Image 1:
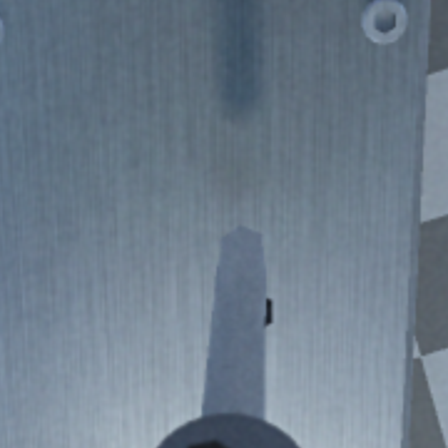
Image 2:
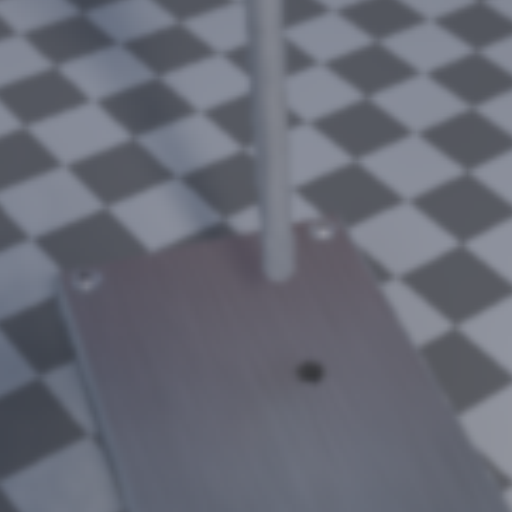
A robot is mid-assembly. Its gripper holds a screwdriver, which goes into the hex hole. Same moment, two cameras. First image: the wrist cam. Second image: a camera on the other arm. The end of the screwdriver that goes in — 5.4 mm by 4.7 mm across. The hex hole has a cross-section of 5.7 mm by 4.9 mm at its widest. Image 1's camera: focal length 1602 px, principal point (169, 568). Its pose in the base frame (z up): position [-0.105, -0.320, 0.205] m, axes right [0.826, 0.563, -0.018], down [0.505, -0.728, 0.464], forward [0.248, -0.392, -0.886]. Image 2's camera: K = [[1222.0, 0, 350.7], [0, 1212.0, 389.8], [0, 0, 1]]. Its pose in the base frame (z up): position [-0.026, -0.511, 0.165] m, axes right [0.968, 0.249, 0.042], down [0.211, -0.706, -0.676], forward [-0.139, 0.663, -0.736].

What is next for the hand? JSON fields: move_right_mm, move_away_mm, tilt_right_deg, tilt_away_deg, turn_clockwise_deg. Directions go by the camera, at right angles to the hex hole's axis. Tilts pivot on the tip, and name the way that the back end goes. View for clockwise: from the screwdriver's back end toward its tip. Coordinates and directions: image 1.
{"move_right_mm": 0.6, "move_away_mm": 12.4, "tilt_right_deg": 2, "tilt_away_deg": 1, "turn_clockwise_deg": 5}
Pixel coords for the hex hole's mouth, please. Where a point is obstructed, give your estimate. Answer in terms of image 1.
(253, 312)
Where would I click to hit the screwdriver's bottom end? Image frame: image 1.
(242, 247)
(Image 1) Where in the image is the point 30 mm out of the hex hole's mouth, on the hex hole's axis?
(261, 400)
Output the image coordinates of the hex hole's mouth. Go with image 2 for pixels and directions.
(310, 372)
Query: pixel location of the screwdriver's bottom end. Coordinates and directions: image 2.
(279, 272)
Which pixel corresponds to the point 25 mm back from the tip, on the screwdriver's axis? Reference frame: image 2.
(272, 153)
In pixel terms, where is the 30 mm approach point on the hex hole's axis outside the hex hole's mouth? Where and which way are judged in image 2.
(314, 240)
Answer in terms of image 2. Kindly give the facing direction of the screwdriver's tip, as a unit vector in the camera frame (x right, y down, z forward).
[0.00, 0.68, 0.74]
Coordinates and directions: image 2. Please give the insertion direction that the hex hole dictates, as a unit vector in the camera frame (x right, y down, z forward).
[-0.04, 0.68, 0.74]
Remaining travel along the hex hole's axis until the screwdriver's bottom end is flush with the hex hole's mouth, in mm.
13.4 mm
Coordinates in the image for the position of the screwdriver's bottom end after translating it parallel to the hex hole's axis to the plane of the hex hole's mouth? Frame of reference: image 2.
(279, 327)
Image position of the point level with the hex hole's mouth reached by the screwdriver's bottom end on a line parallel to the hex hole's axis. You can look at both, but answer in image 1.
(240, 215)
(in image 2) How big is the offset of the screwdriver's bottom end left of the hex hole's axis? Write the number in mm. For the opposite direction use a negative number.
5.7
